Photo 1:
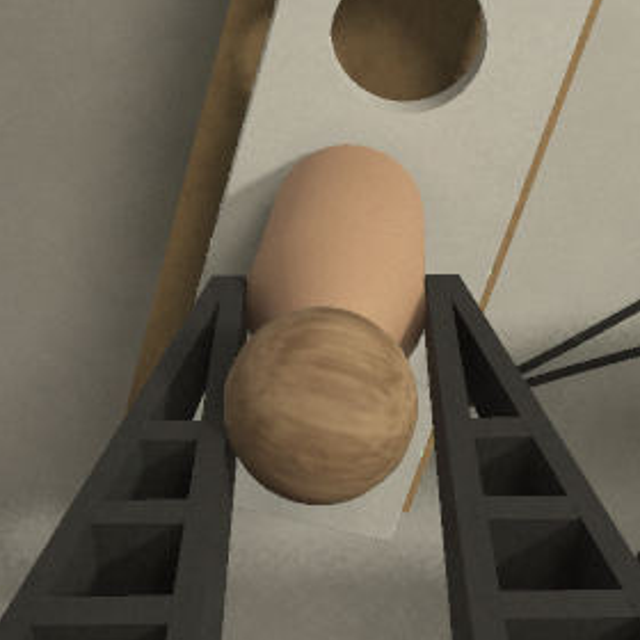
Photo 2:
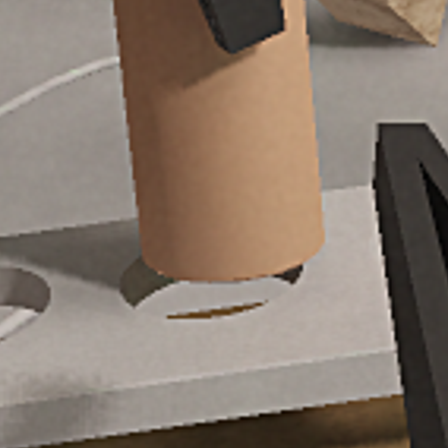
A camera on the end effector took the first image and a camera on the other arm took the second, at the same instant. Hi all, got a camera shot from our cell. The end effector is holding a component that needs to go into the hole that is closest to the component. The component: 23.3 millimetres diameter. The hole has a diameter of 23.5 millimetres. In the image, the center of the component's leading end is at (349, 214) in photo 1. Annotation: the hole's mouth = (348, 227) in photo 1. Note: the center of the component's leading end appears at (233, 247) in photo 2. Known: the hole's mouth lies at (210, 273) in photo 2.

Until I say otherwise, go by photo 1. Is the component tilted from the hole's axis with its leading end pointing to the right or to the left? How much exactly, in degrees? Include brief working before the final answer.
Leading end at (349, 214)
50 mm back along its center line: (326, 369)
If it were straight, that would be at (354, 388)
The difference has a component of 27.9 px to the left
At about 8.75 px/mm, that's 27.9 / 8.75 = 3.2 mm
Its rear end leans asin(3.2 / 50) = 4° that way, so its leading end points to the right
Answer: 4° right
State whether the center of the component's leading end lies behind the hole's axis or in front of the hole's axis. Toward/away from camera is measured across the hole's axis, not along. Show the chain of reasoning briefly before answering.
Photo 1: leading end at (349, 214), hole at (348, 227)
Photo 2: leading end at (233, 247), hole at (210, 273)
Let g be the gap along the axis, d the offset away from photo 1's camera, and s the offset to the right in photo 1
s ≈ 0.2 mm
In photo 1 it looks -2.1 mm out along the axis: 0.41 g + 0.91 d = -2.1
In photo 2 it looks 2.7 mm out along the axis: 0.89 g - 0.14 d - 0.42 s = 2.7
Solving: g = 2.6 mm, d = -3.5 mm
Answer: In front
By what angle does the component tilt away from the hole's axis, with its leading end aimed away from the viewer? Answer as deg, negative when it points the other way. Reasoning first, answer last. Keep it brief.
If it were straight, the component would be seen about 24° from end-on
It's seen about 21° from end-on
Its rear end leans 24 - 21 = 3° toward the viewer, so its leading end points away from the viewer
Answer: 3
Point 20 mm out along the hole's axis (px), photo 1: (350, 285)
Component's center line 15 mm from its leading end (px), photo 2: (222, 135)
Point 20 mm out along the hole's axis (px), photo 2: (190, 127)
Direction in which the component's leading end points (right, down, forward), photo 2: [0.10, 0.97, 0.21]
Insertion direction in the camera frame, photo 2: [0.12, 0.95, 0.29]
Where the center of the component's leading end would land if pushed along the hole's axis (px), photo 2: (236, 266)
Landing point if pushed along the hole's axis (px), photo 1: (349, 208)
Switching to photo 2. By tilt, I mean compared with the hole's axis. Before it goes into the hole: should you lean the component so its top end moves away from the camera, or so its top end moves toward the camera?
toward
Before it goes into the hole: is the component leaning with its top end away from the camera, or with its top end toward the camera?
away
